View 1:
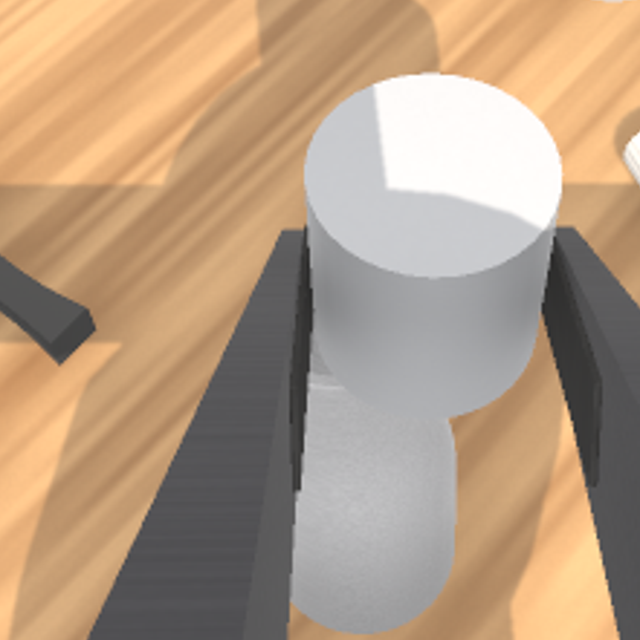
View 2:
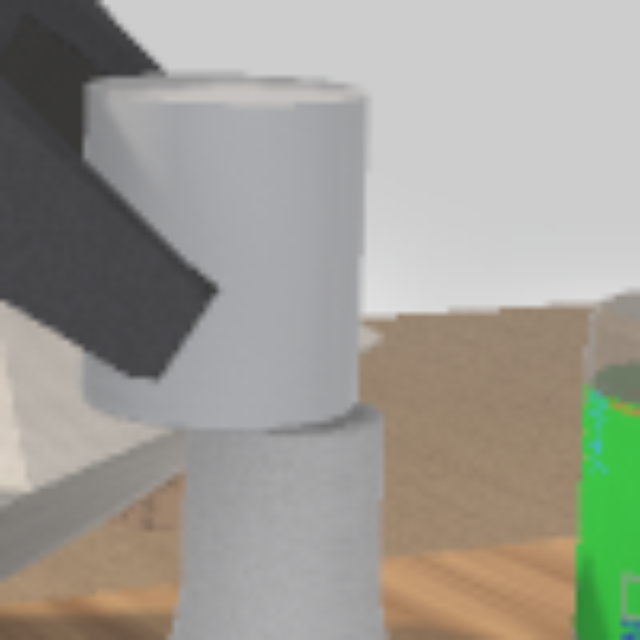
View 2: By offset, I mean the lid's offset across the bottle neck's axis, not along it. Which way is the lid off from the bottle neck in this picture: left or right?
left

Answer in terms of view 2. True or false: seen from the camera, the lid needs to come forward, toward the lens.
False

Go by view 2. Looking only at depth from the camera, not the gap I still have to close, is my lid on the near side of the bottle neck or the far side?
It's on the near side.

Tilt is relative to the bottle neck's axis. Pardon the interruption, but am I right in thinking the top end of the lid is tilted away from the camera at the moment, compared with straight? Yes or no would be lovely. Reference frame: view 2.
No
